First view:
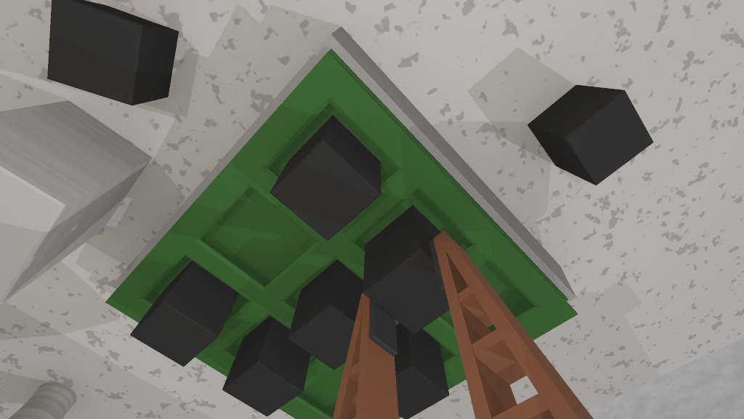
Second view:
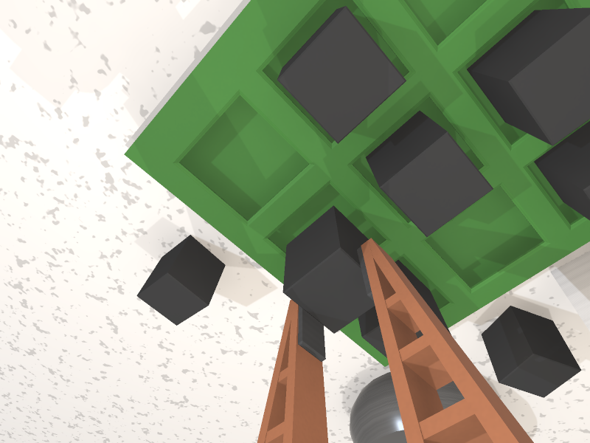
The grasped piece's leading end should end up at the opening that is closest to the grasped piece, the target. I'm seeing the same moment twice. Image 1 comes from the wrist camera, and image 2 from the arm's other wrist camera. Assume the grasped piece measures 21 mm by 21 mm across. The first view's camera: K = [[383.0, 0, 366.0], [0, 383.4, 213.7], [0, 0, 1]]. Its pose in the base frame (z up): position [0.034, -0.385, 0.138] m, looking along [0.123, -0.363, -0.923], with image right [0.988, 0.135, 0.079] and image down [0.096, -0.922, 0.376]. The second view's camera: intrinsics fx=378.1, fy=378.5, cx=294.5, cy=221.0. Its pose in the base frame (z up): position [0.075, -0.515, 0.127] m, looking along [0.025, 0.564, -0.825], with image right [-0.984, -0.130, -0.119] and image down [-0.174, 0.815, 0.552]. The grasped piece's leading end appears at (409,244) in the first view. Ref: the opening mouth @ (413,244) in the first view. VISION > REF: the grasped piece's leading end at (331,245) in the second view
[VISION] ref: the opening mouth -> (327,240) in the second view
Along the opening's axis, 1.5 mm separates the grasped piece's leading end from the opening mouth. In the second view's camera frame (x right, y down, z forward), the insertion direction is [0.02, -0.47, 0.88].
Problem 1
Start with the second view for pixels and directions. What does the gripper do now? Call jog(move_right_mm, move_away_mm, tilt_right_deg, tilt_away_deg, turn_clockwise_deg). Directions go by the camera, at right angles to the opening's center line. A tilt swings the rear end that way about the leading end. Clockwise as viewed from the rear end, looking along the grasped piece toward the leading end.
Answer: jog(-1.2, -1.2, 0, 0, 0)
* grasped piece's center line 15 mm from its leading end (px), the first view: (413,271)
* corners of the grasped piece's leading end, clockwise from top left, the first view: (365,243), (412,204), (454,245), (407,280)
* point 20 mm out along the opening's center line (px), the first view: (419,281)
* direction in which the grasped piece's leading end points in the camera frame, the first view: [0.02, -0.47, 0.88]
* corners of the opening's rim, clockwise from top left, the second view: (267,239), (329,184), (386,241), (324,288)
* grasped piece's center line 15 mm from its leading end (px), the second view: (334,271)
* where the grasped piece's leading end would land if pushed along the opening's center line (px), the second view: (330,242)
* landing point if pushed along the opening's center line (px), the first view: (409,242)

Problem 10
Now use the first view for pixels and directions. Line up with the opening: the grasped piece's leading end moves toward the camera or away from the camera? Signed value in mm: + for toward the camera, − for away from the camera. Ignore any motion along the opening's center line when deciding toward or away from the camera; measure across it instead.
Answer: -1.3
